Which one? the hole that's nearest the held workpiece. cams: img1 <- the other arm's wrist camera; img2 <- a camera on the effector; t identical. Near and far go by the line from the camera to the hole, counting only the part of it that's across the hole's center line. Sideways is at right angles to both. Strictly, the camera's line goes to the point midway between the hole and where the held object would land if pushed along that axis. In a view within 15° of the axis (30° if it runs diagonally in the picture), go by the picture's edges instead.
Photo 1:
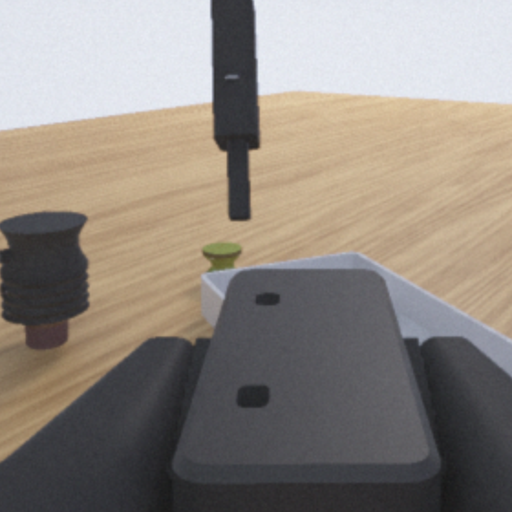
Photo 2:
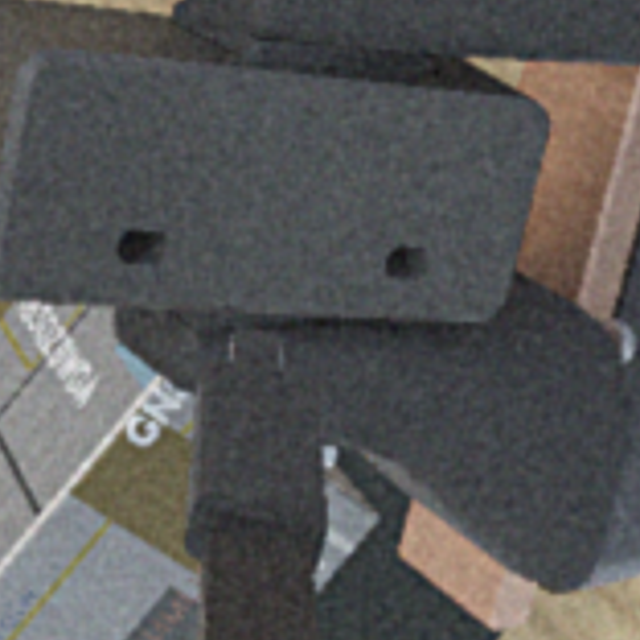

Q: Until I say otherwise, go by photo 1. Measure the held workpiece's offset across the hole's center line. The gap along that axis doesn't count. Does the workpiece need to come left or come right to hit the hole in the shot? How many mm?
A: Right, 3.3 mm
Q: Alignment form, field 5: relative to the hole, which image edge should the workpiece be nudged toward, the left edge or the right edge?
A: Right edge
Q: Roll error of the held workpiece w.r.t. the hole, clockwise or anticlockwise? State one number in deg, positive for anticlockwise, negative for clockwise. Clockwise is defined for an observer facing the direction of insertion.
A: 0
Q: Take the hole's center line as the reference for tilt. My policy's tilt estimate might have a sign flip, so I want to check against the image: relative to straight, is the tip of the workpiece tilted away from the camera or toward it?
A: The tip is tilted toward the camera.
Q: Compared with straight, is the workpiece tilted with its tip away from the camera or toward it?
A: It's tilted with its tip toward the camera.
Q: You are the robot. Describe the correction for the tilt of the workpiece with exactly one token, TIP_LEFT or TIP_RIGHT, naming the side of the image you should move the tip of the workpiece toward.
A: TIP_LEFT
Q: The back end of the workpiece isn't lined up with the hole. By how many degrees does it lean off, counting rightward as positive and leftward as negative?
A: -2°
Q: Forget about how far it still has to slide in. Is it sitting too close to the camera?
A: Yes
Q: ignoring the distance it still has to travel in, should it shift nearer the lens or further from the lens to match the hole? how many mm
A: further from the lens, 5.9 mm
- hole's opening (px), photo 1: (267, 299)
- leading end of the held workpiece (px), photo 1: (239, 219)
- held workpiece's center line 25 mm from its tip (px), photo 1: (234, 20)
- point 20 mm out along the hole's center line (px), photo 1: (267, 141)
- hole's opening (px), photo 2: (143, 247)
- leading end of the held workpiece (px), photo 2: (255, 343)
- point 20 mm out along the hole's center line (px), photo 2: (230, 352)
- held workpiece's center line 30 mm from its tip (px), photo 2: (256, 556)
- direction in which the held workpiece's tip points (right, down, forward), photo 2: [-0.01, -0.31, 0.95]
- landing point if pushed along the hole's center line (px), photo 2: (203, 283)
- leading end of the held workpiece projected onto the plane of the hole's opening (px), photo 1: (240, 317)
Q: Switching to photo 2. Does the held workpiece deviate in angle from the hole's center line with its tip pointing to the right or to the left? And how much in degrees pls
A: right, 17°
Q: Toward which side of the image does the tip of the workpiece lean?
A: Right
